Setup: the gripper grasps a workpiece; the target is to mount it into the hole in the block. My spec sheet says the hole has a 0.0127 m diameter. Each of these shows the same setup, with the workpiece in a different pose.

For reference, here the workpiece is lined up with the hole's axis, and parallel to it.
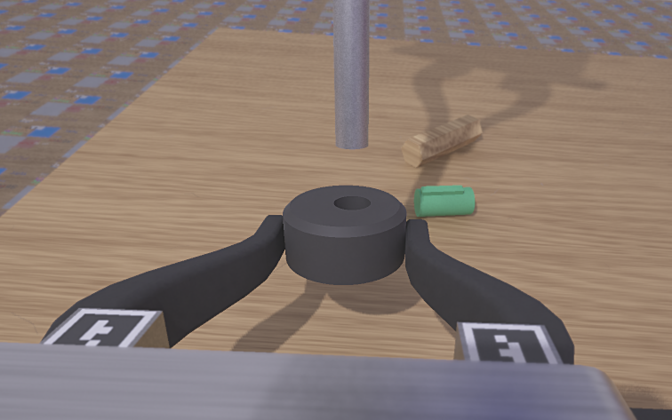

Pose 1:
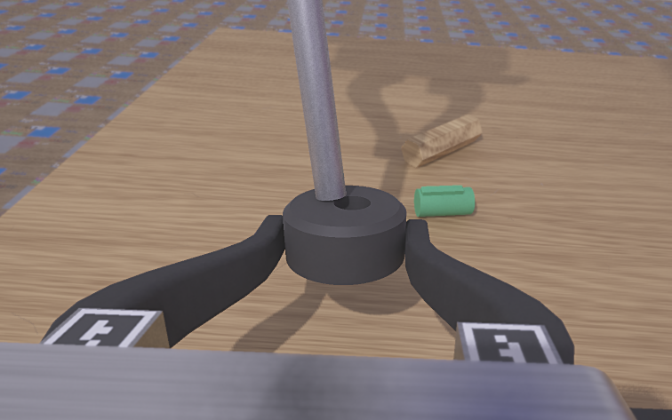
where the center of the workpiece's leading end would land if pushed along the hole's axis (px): (331, 198)

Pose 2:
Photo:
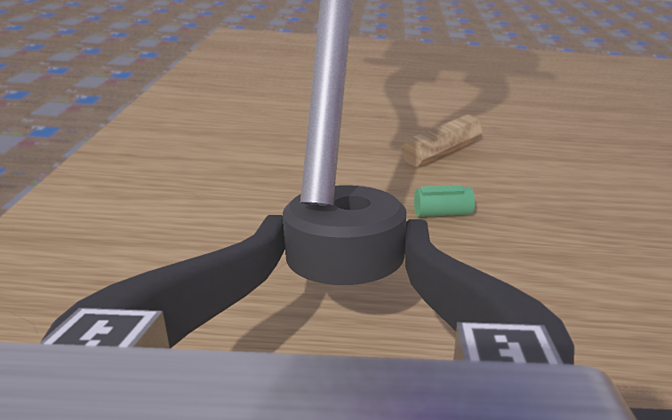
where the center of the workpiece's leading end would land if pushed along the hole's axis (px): (317, 211)

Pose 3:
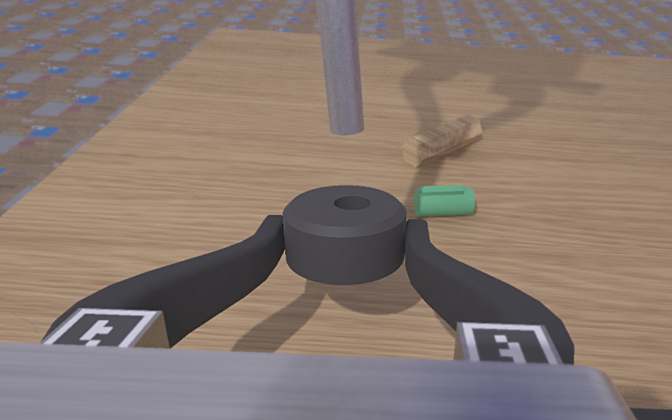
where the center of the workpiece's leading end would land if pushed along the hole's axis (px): (347, 207)

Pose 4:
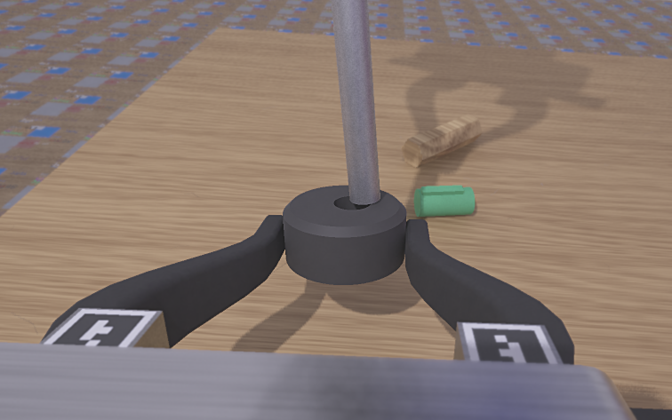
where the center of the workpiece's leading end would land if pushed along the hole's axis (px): (365, 200)

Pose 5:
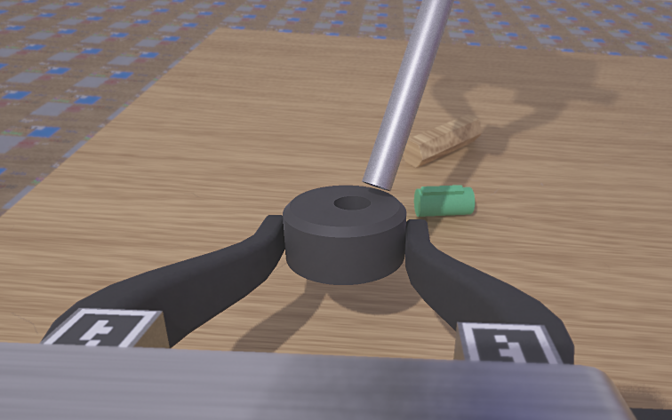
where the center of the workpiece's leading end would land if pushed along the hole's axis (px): (376, 197)

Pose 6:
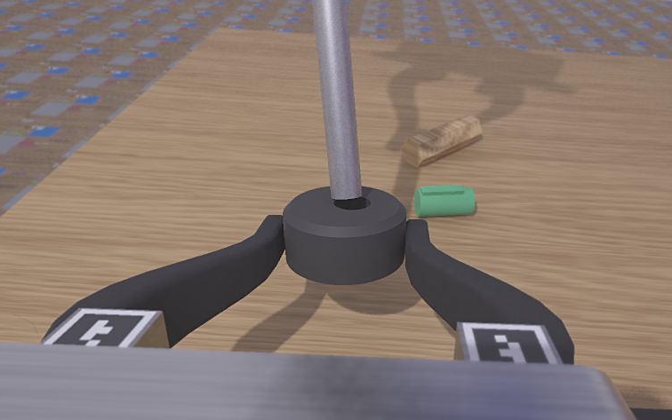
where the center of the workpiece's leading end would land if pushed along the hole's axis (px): (346, 201)

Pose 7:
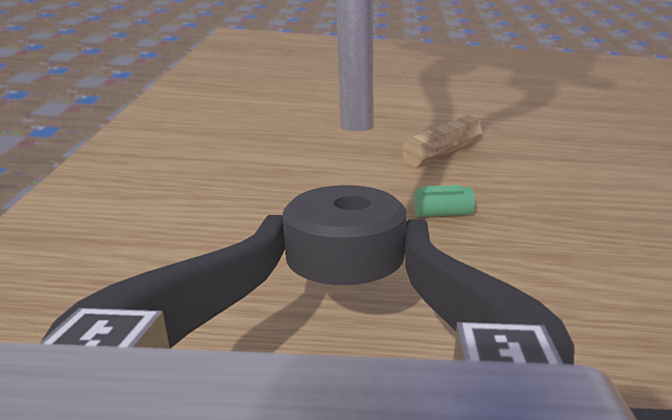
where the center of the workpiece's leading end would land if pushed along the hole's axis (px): (357, 201)
